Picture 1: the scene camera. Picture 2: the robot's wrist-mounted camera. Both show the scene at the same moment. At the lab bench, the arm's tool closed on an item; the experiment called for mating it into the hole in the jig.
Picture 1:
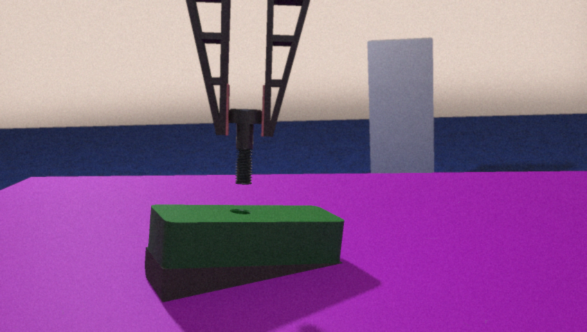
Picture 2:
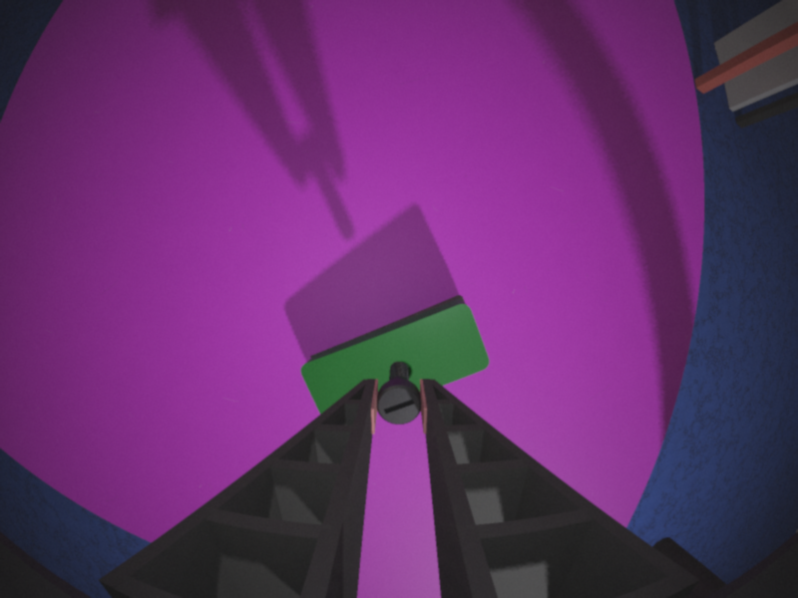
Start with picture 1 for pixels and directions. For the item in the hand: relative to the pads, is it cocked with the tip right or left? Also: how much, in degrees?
0.0°
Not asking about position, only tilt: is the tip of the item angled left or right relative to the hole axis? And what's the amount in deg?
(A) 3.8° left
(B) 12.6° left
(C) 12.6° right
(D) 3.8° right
D
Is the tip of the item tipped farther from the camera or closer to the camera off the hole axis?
Closer
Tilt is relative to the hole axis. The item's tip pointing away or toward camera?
toward
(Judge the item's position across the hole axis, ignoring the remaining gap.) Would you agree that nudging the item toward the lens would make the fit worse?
Yes
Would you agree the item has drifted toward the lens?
Yes
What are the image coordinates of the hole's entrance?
(240, 211)
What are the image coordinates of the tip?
(243, 183)
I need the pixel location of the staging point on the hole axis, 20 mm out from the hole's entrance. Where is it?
(244, 169)
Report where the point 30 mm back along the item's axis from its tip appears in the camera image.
(245, 117)
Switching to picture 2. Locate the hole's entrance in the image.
(401, 371)
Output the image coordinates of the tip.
(399, 369)
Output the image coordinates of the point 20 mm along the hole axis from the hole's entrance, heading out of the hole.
(398, 385)
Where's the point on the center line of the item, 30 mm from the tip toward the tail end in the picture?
(399, 401)
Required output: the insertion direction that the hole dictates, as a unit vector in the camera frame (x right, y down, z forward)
[0.07, -0.10, 0.99]
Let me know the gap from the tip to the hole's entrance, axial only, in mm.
14.2 mm
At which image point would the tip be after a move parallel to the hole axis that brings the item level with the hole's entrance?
(401, 360)
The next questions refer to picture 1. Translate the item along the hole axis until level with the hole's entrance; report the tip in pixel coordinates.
(240, 214)
